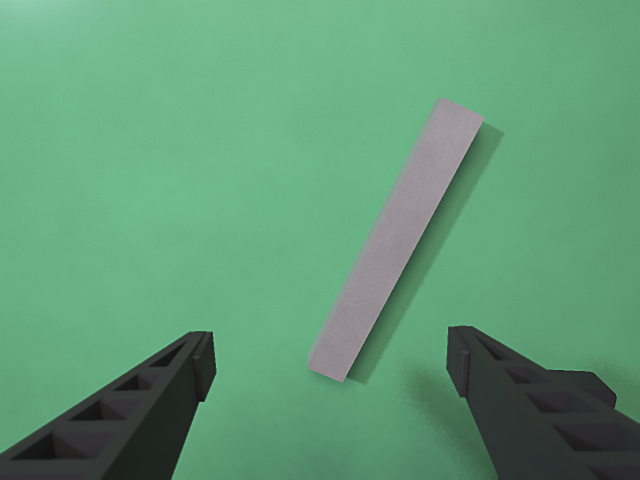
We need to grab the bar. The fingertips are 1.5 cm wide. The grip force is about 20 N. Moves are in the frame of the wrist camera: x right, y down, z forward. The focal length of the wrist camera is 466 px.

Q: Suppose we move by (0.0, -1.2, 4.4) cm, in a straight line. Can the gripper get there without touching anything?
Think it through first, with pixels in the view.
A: Path of the gripper's tip: (330, 349) to (329, 294)
Height above the table: 8.7 cm to 4.1 cm
Nothing is in the way.
Answer: Yes.

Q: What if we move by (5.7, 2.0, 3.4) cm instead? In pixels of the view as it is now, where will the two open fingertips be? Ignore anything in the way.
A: (383, 381) and (571, 378)

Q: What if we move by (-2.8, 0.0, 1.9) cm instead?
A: (146, 338) and (351, 334)

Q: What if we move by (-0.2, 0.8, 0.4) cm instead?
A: (210, 375) and (436, 371)

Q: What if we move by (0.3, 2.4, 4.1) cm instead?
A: (245, 388) and (426, 384)

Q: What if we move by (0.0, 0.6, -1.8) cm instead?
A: (199, 391) and (465, 387)
